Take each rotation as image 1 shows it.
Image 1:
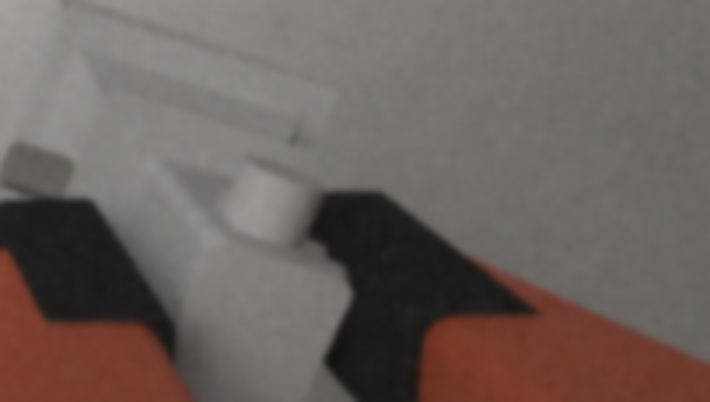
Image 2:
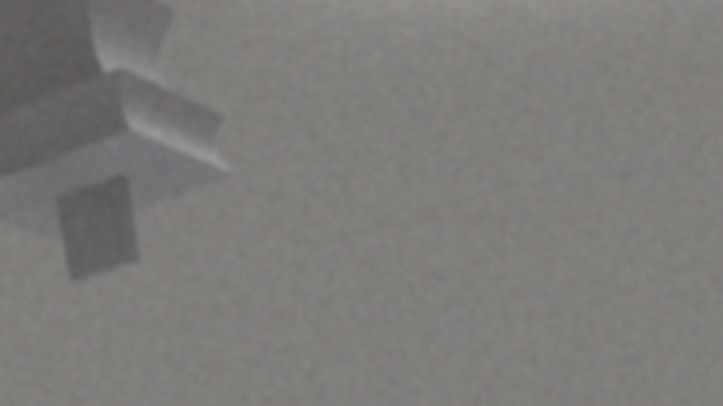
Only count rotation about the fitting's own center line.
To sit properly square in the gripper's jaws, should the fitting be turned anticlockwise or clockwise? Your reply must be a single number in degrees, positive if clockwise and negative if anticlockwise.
-20
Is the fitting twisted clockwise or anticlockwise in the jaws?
clockwise
